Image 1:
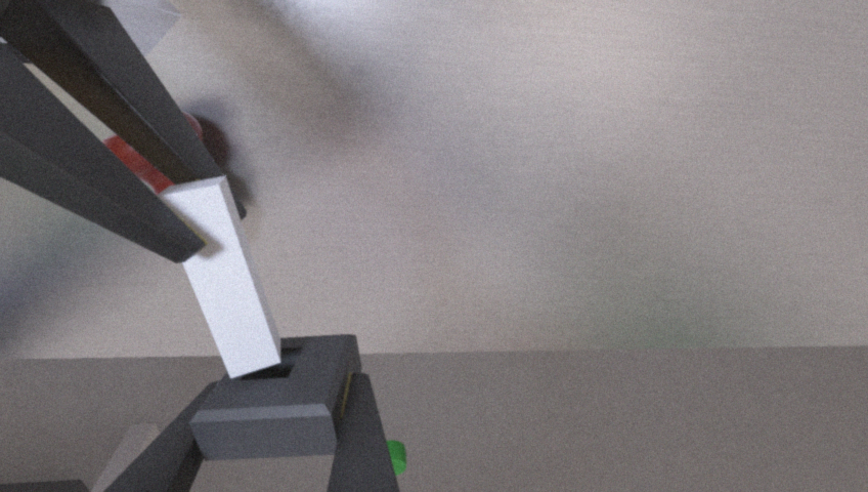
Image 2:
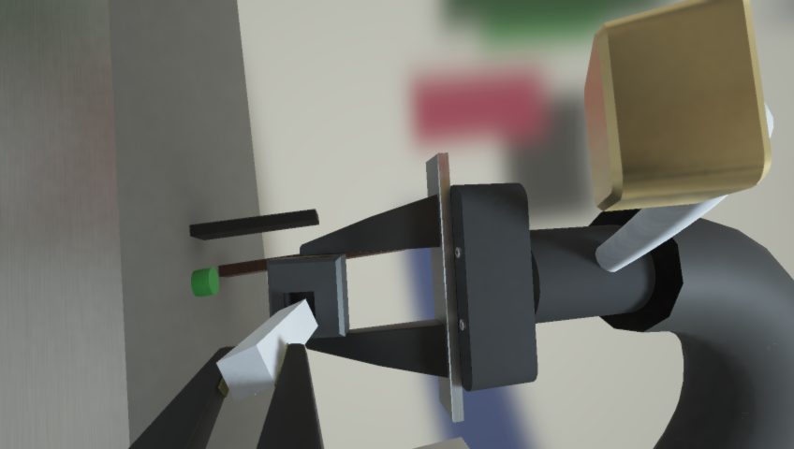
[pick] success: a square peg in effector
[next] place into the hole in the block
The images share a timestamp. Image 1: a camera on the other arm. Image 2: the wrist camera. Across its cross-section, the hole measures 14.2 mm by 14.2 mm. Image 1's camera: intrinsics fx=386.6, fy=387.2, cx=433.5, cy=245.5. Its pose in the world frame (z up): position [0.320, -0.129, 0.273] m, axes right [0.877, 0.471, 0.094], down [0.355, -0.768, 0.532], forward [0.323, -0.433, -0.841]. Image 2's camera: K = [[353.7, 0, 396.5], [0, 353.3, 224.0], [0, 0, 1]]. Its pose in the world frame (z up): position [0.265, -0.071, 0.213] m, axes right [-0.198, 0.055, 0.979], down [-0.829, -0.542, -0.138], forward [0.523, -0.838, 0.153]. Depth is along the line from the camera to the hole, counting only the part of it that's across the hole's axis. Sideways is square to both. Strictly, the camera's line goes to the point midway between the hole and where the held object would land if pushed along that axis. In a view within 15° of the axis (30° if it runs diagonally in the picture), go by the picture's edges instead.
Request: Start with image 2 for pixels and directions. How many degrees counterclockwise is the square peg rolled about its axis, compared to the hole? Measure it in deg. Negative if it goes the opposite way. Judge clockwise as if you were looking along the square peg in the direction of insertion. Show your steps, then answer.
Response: Across its leading end, its midline runs from (291, 304) to (304, 331)
Matched to the hole, that would run from (297, 303) to (299, 333)
So it's rolled about 21° counterclockwise
Answer: 21
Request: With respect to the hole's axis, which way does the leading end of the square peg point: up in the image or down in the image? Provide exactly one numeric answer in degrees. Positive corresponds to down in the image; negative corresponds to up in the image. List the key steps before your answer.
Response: Leading end at (298, 318)
50 mm back along its center line: (249, 369)
If it were straight, that would be at (249, 360)
The difference has a component of 9.7 px down in the image
At about 3.24 px/mm, that's 9.7 / 3.24 = 3.0 mm
Its back end leans asin(3.0 / 50) = 3° that way, so its leading end points up in the image
Answer: -3
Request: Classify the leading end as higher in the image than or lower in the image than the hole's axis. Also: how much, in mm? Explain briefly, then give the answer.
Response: Leading end at (298, 318), hole at (299, 307)
Gap along the axis ≈ 2.5 mm
Pushed straight in, it lands at (299, 317)
Its miss has a component of 9.5 px down in the image
Scale that way ≈ 2.19 px/mm
Offset = 9.5 / 2.19 = 4.3 mm
Answer: lower, 4.3 mm
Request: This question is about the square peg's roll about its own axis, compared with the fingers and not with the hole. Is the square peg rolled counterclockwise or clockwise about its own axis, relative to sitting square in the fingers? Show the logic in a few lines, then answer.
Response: Across its leading end, its midline runs from (291, 304) to (304, 331)
Square in the fingers, that would run from (297, 303) to (299, 333)
So it's rolled about 21° counterclockwise
Answer: counterclockwise
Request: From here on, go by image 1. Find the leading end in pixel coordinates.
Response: (257, 356)
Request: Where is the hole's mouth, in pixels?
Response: (273, 362)
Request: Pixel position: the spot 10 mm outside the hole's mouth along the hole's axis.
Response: (265, 335)
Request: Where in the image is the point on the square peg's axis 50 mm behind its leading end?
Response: (197, 196)
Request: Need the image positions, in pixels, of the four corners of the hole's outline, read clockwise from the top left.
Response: (259, 349), (303, 346), (288, 377), (239, 380)
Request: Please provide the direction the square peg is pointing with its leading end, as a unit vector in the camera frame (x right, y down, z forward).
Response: [0.13, 0.92, 0.38]
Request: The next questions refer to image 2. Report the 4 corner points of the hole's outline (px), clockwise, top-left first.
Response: (283, 292), (314, 291), (315, 322), (285, 323)
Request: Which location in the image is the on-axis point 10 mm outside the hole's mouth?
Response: (292, 312)
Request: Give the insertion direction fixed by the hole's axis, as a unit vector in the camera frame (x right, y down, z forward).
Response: [0.02, 0.01, 1.00]
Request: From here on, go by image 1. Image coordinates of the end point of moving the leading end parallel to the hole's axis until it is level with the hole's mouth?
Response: (259, 363)
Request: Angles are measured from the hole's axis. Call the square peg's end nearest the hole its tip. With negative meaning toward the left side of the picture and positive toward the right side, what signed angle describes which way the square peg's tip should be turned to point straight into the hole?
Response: -3°
